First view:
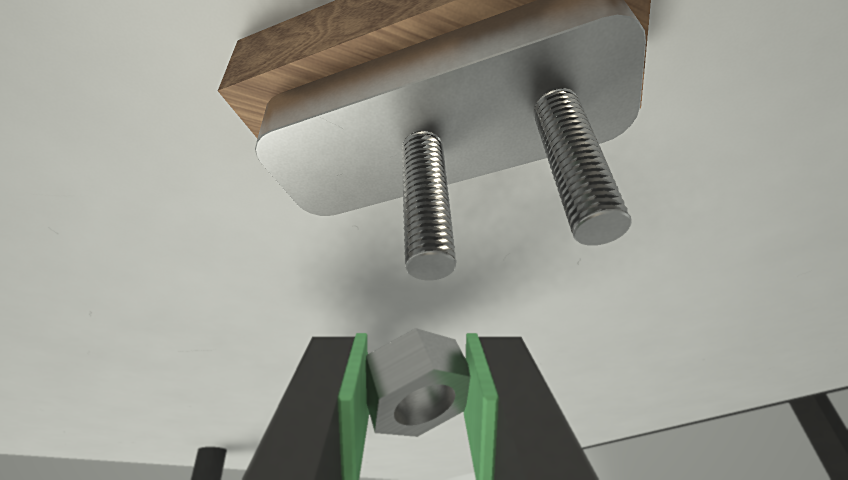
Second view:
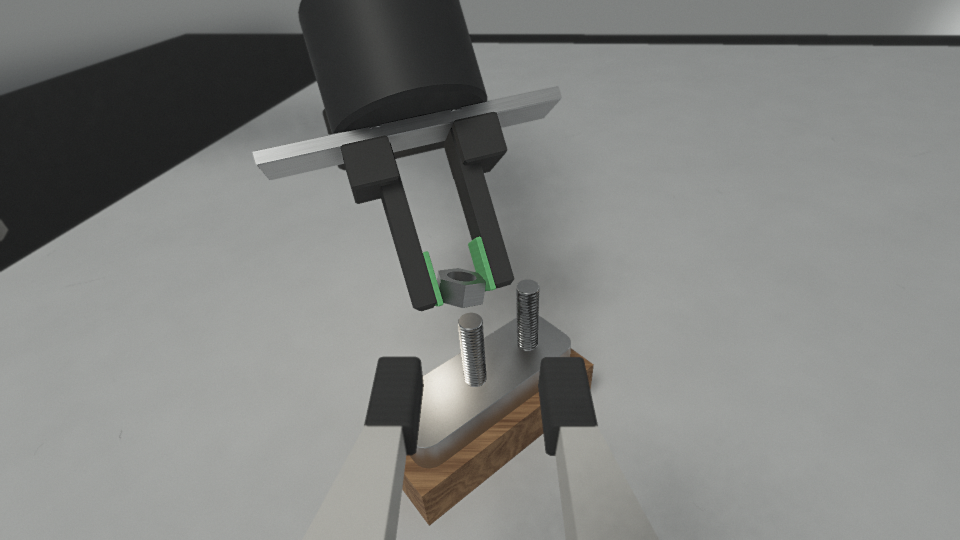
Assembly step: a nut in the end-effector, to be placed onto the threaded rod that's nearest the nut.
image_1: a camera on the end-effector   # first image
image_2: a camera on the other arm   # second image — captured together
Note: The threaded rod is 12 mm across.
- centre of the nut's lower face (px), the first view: x=408, y=363
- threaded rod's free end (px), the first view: x=430, y=268
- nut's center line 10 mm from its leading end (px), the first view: x=424, y=404
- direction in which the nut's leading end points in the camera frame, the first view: [-0.32, -0.58, 0.75]
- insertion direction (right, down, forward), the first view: [-0.03, -0.80, 0.60]
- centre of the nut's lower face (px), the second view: x=458, y=298
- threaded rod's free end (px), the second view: x=470, y=320
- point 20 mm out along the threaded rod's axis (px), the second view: x=467, y=287
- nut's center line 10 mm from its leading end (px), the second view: x=461, y=276
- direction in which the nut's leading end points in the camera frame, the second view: [-0.13, 0.94, 0.31]
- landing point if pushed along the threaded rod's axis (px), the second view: x=462, y=331
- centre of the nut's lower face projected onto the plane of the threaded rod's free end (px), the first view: x=406, y=281
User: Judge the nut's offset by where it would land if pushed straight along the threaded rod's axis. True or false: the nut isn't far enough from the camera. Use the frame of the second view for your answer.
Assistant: True
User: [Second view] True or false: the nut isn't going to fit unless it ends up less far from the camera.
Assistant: False
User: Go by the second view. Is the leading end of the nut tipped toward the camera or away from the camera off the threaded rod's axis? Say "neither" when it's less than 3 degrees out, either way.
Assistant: toward
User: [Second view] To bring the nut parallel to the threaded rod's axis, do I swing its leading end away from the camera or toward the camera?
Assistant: away
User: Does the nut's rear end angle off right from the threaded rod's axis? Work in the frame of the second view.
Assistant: yes
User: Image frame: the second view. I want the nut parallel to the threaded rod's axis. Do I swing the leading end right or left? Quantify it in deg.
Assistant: 12.4 degrees right
